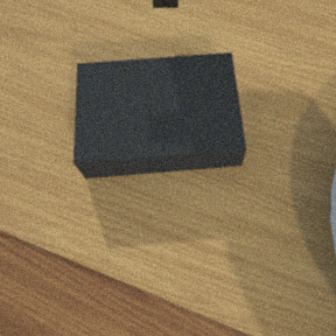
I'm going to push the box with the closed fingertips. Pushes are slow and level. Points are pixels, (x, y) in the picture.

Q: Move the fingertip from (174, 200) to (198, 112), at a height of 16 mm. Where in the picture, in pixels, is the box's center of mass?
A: (159, 114)

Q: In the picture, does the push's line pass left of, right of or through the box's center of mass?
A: Right of it

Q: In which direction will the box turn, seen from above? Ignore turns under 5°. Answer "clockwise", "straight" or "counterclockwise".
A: counterclockwise
